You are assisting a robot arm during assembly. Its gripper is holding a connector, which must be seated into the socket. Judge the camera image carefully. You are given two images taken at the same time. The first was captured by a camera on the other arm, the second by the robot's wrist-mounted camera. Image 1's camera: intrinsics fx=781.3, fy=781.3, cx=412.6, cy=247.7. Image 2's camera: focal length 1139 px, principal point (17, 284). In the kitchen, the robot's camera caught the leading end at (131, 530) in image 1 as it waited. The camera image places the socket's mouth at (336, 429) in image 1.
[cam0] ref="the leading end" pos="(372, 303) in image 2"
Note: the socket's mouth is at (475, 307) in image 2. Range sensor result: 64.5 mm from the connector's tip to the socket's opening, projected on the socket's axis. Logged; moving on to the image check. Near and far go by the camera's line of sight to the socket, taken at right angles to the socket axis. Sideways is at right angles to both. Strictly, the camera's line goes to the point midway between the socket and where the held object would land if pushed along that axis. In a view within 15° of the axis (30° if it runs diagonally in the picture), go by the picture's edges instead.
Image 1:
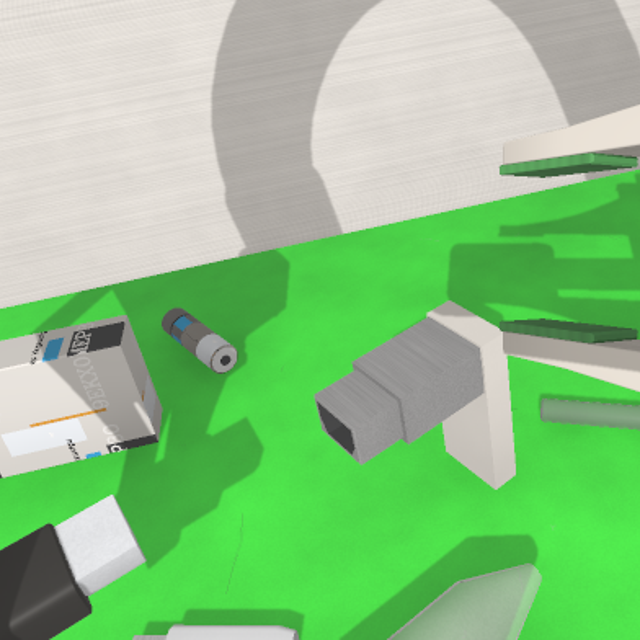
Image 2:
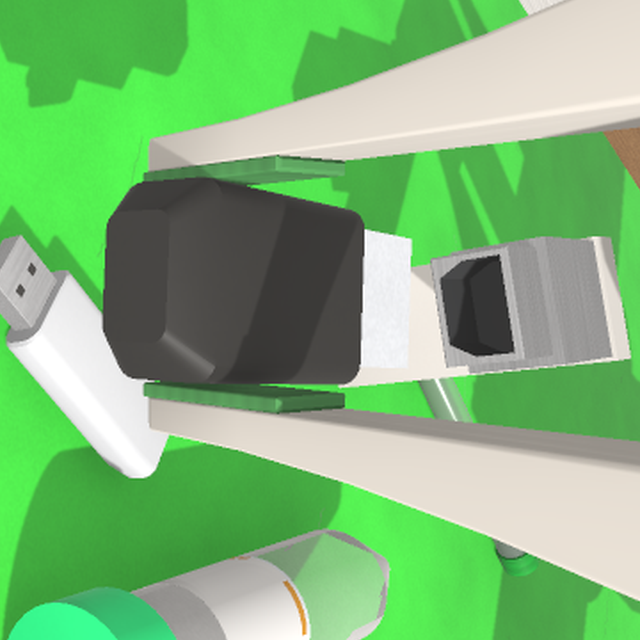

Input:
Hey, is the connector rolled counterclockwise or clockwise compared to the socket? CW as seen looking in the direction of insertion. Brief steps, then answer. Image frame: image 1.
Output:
Across its leading end, its midline runs from (119, 506) to (144, 556)
Matched to the socket, that would run from (121, 509) to (142, 553)
So it's rolled about 9° clockwise
So: clockwise
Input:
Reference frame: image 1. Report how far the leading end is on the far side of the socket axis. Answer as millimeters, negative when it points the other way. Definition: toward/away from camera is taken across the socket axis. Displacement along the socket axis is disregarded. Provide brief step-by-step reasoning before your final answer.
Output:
Image 1: leading end at (131, 530), socket at (336, 429)
Image 2: leading end at (372, 303), socket at (475, 307)
Let g be the gap along the axis, d the offset away from image 1's camera, and s the offset downward in image 1
s ≈ -6.6 mm
In image 1 it looks 59.3 mm out along the axis: 0.95 g + 0.32 d = 59.3
In image 2 it looks -1.2 mm across the axis (down is positive): -0.64 d + 0.77 s = -1.2
Solving: g = 64.5 mm, d = -6.1 mm
So: -6.1
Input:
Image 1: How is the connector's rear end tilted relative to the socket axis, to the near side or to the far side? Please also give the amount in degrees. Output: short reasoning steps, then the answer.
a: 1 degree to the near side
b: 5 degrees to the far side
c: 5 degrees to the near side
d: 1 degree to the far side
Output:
If it were straight, the connector would be seen about 86° from end-on
It's seen about 91° from end-on
Its rear end leans 91 - 86 = 5° to the far side, so its leading end points to the near side
So: b
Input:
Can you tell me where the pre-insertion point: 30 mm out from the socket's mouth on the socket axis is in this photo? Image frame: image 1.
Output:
(252, 483)
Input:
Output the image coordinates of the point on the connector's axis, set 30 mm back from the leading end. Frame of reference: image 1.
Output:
(16, 599)
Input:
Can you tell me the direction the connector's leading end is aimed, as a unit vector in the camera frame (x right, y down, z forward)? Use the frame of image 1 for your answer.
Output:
[0.81, -0.41, 0.42]
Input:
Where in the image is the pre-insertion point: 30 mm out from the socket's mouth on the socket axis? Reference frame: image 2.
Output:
(411, 310)
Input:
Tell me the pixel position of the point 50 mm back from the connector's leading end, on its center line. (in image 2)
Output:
(163, 279)
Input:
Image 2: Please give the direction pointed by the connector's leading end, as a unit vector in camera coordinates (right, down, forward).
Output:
[0.71, 0.07, 0.70]
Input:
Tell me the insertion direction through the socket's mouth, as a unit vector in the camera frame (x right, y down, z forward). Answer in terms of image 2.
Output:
[0.67, 0.00, 0.74]
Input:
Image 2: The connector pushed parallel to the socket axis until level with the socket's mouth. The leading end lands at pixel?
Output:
(521, 299)
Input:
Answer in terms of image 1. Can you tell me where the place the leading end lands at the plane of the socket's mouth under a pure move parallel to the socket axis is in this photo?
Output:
(331, 408)
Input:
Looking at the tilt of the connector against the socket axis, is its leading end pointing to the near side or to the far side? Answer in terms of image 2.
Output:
near side
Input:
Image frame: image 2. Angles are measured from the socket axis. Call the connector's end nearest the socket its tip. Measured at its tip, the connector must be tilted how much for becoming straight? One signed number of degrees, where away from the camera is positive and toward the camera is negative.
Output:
+3°
